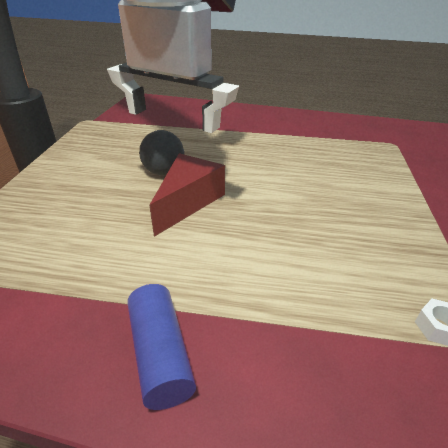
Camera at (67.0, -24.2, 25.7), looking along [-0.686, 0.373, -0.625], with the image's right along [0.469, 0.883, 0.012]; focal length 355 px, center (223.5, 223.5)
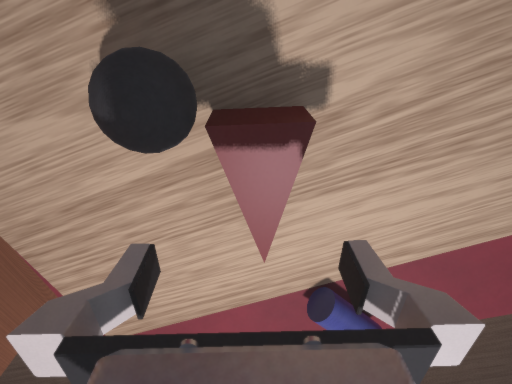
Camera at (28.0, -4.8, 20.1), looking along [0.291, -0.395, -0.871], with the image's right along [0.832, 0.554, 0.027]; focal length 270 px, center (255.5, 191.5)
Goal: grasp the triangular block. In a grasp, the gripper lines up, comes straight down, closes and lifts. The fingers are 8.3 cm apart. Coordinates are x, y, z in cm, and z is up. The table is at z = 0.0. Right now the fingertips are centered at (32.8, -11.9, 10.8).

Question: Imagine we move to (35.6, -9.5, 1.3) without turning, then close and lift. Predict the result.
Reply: A finger hits the triangular block on the way in.

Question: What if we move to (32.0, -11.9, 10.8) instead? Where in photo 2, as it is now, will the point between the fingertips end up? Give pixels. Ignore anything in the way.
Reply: (235, 249)

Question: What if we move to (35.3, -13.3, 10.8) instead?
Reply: (276, 293)

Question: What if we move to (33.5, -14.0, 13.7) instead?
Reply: (236, 347)

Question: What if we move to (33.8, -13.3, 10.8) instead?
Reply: (252, 281)
